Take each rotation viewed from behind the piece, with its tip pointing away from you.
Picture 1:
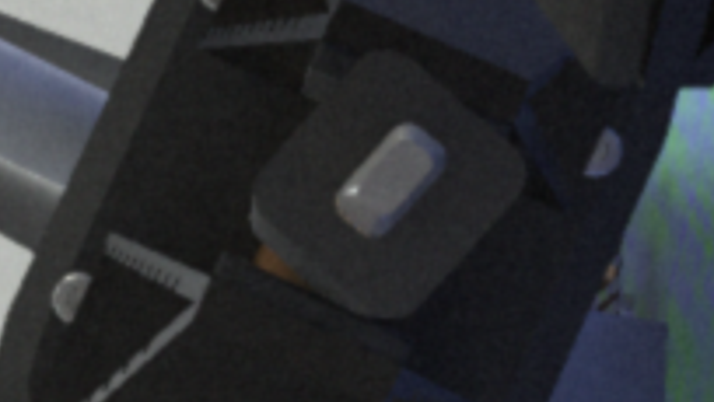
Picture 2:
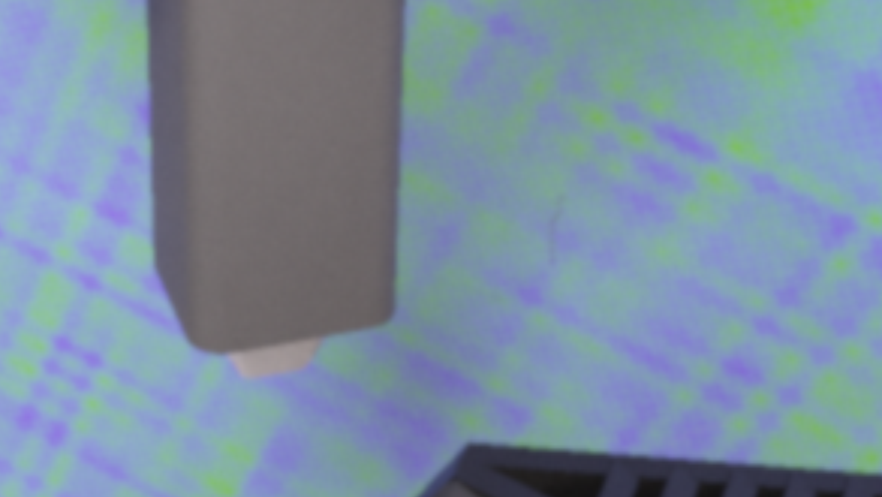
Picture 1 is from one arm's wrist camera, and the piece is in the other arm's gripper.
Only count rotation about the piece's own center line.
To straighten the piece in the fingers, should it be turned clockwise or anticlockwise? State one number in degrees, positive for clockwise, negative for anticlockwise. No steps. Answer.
17
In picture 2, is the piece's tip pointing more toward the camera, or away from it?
away
